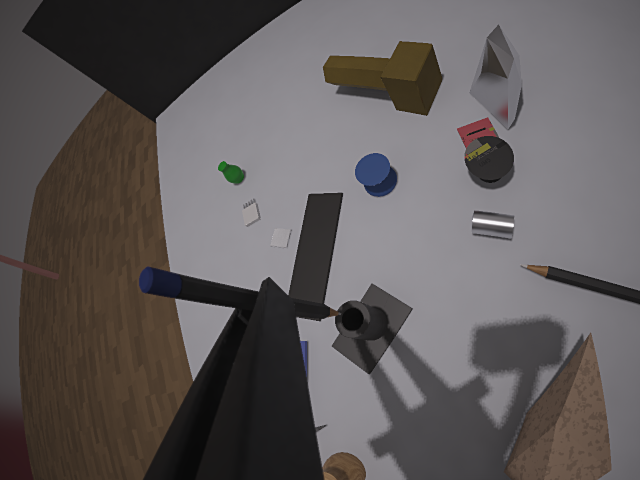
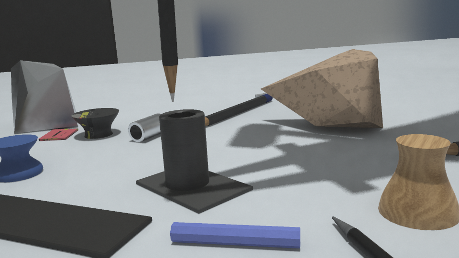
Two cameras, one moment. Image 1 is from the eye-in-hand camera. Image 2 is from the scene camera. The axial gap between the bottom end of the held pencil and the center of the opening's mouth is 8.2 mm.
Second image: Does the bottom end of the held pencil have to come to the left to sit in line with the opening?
no
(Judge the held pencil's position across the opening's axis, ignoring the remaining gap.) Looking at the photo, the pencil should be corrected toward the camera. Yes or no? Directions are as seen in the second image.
No
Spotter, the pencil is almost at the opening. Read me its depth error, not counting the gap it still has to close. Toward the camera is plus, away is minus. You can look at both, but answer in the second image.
+3.6 mm
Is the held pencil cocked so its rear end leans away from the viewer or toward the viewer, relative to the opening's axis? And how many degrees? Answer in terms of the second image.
5° toward
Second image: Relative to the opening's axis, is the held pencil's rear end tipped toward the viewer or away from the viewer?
toward
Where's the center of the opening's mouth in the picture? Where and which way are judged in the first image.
x=352, y=319
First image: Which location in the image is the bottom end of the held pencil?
x=340, y=313
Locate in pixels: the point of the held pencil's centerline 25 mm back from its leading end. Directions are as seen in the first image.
x=321, y=311
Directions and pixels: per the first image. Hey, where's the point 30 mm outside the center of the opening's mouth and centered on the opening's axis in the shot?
x=333, y=314
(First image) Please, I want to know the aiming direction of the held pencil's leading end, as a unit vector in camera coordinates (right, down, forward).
[0.52, 0.25, 0.81]
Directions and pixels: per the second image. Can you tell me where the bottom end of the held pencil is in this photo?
x=172, y=101
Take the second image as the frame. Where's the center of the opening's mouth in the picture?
x=181, y=114
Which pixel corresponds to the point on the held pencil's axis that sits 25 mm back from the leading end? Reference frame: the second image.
x=169, y=57
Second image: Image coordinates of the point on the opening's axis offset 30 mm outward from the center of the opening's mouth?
x=177, y=61
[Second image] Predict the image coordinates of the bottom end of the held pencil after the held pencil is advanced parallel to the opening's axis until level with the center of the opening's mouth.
x=174, y=116
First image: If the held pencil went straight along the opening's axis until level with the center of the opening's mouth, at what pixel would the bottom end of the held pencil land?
x=345, y=315
